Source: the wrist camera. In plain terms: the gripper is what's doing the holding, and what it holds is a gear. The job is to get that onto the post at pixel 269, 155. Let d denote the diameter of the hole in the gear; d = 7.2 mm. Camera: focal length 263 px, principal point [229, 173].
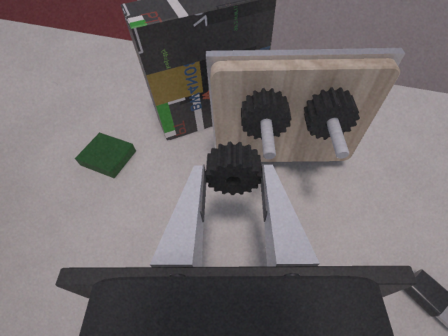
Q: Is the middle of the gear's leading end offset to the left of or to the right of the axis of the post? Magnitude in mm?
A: Left, 17.3 mm

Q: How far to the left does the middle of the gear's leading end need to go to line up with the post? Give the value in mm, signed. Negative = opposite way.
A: -17.3

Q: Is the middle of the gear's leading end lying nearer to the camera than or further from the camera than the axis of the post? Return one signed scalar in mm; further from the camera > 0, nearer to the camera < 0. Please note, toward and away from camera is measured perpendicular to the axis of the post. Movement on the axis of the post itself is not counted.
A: +0.7

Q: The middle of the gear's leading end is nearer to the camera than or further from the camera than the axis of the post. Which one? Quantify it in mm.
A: Further, 0.7 mm

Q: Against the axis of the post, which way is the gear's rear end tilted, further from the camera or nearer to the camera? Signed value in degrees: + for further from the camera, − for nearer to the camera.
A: 0

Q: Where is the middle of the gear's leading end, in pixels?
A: [233, 159]

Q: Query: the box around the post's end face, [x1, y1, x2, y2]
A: [263, 152, 275, 159]

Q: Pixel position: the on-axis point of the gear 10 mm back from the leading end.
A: [233, 176]

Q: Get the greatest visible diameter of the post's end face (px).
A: 13 px

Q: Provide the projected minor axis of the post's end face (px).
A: 8 px

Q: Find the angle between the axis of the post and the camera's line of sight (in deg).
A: 52 degrees

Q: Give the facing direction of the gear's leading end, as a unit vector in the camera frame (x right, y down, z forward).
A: [0.01, -0.82, 0.57]

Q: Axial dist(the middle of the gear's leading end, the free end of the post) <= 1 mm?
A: Yes

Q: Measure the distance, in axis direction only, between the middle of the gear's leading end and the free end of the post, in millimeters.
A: 0.3 mm

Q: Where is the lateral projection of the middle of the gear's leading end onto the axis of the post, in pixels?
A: [269, 156]

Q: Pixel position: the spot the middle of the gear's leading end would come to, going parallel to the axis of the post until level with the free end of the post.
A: [233, 159]

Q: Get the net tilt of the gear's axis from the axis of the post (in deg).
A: 1 degree
